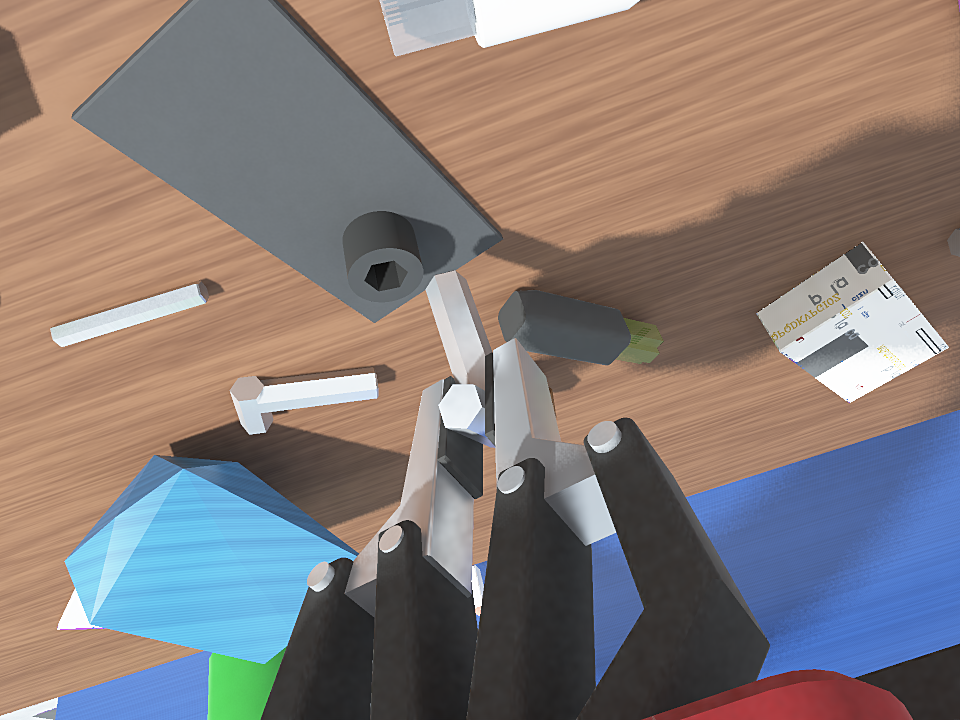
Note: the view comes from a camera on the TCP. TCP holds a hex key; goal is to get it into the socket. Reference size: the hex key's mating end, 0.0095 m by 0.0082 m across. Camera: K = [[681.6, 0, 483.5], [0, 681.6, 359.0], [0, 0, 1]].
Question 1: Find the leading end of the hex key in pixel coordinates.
[445, 282]
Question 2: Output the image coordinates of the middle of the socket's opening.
[386, 276]
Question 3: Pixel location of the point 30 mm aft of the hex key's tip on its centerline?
[483, 395]
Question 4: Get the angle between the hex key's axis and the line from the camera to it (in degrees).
53 degrees
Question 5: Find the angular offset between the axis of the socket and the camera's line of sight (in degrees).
45 degrees
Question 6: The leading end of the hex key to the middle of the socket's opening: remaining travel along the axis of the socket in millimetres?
5 mm
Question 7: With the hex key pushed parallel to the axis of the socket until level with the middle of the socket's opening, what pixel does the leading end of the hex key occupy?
[441, 267]
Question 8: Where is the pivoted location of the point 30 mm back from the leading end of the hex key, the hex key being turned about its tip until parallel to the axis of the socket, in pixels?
[473, 389]
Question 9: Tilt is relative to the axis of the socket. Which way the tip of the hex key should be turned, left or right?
It should be turned to the right.
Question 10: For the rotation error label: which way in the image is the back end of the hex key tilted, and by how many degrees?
Right, 4°
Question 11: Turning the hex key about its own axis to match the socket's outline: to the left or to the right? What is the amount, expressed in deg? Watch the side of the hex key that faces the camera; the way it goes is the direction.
Left, 1 degree
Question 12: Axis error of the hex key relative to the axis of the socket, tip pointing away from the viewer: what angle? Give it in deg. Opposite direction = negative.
-6
